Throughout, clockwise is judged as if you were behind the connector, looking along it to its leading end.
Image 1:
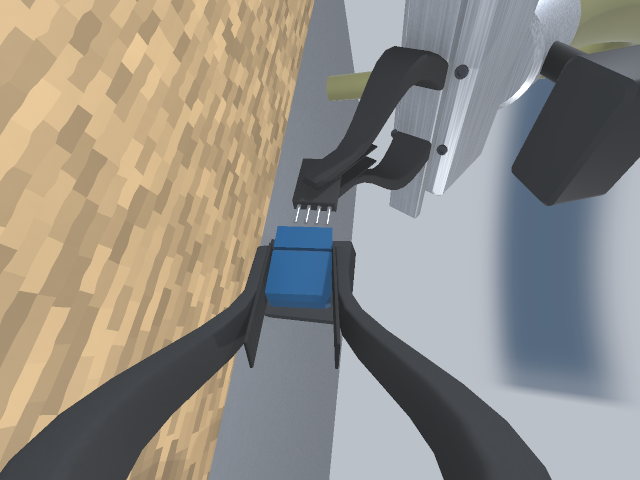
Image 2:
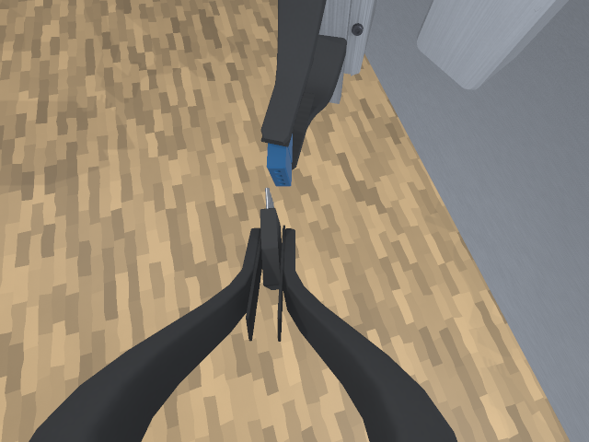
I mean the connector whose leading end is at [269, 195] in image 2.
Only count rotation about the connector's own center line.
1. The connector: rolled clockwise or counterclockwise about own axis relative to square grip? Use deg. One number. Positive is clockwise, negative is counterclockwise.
-4
